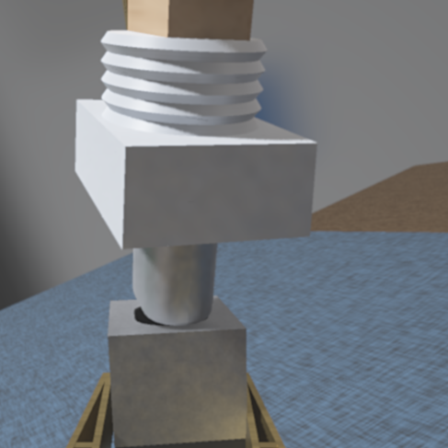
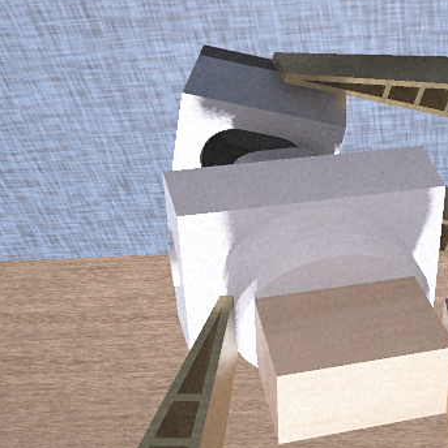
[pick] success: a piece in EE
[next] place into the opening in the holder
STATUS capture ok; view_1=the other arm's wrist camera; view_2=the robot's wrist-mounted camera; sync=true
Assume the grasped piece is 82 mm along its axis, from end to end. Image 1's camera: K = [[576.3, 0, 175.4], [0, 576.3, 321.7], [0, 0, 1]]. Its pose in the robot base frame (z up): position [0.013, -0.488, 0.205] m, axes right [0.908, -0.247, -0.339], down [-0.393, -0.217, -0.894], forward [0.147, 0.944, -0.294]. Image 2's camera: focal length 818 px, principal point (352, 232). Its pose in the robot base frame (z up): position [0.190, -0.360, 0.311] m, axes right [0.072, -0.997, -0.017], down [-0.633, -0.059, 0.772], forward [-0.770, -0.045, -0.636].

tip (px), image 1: (171, 301)
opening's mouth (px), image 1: (170, 313)
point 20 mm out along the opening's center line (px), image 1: (167, 236)
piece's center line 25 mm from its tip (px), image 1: (175, 204)
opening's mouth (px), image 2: (254, 165)
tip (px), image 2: (276, 177)
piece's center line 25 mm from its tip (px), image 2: (297, 227)
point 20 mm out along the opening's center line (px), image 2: (246, 203)
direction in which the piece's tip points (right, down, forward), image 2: [-0.27, -0.52, 0.81]
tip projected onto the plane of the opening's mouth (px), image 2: (277, 170)
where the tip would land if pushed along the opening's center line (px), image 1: (171, 318)
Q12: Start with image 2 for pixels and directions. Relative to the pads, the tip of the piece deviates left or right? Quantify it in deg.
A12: 15° left
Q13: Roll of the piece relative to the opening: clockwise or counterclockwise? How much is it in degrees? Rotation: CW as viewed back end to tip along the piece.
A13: 11° counterclockwise
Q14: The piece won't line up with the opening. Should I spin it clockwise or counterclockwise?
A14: Spin it 11° clockwise.
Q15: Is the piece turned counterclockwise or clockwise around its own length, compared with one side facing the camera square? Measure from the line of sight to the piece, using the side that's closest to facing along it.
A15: clockwise
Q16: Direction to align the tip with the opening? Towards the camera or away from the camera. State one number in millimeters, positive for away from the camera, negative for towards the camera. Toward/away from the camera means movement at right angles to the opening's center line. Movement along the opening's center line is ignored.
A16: -0.1
